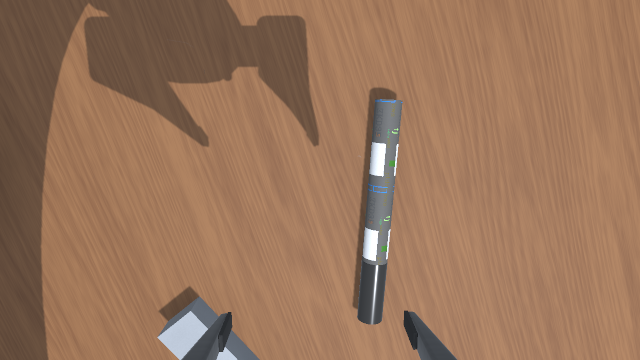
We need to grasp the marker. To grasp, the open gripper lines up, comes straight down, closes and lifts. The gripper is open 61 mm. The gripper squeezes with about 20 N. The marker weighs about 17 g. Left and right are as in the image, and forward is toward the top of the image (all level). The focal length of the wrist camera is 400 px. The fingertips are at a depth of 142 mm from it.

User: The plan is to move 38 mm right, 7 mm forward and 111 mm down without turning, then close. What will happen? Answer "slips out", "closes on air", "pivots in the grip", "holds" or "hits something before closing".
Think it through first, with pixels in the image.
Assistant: Open fingertips: (329, 214) and (426, 213)
Their height above the table: 6 mm
Way in: clear.
The fingers overlap it by 10 mm from their tips.
Width at the pads: 15 mm
Once gripped, the pads press on it head-on.
Weight: about 17 g
Center of mass: (378, 215), 0 mm horizontally from the middle of where it's gripped
The pads can hold that.
Answer: holds
